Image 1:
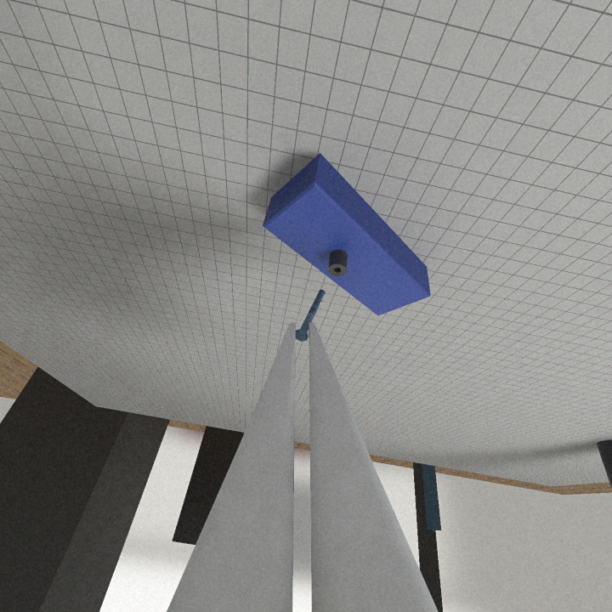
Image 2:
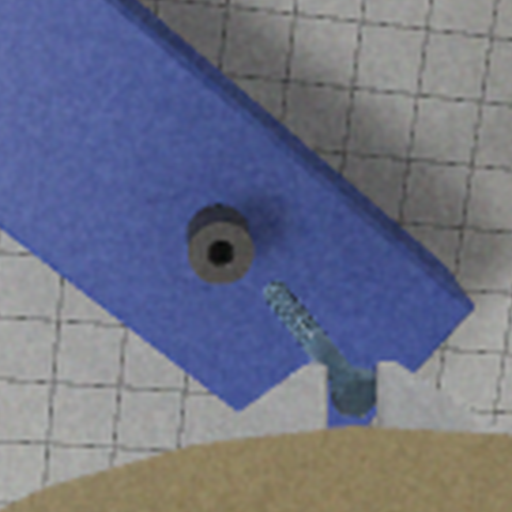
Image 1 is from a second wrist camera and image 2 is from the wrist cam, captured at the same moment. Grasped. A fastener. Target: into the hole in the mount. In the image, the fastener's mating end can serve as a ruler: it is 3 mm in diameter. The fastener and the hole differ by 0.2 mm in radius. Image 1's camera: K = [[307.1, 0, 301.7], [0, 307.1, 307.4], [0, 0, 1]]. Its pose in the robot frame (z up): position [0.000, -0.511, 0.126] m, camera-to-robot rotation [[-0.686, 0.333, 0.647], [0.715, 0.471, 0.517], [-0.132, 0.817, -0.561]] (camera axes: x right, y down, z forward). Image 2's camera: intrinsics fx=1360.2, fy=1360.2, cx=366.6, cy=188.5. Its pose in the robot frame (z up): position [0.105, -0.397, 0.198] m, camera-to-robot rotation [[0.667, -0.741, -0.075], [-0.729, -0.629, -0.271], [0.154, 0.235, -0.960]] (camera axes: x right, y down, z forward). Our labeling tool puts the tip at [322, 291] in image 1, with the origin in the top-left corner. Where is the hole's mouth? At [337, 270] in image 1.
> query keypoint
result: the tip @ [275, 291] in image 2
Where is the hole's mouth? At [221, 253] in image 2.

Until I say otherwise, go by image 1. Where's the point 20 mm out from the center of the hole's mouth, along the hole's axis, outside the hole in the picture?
[334, 306]
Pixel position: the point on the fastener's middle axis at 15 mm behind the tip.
[310, 316]
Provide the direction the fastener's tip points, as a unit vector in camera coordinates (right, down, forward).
[0.36, -0.68, 0.63]
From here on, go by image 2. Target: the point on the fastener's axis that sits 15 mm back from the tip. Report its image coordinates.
[319, 347]
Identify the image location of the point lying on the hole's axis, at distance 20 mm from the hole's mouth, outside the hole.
[230, 303]
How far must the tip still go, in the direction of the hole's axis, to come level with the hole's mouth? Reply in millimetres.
14.0 mm
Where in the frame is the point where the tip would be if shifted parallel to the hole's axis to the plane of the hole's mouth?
[265, 258]
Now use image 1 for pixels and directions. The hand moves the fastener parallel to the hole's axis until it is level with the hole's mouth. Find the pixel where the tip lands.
[325, 267]
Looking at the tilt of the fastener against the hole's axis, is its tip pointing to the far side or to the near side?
Far side
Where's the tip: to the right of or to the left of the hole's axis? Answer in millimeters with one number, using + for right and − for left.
-5.6
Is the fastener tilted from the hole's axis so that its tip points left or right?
Right
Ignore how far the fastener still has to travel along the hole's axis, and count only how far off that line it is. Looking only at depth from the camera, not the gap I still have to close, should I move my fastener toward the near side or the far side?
Toward the far side.
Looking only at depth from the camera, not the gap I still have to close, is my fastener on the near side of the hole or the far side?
It's on the near side.
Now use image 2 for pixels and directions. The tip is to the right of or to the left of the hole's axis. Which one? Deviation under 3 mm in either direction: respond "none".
Right
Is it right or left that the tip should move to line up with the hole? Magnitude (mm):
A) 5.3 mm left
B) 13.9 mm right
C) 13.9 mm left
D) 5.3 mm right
A
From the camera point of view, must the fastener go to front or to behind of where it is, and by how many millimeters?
To front, 1.9 mm
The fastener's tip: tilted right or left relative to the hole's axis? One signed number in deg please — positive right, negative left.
-12
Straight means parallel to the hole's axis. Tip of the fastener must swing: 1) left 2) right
2
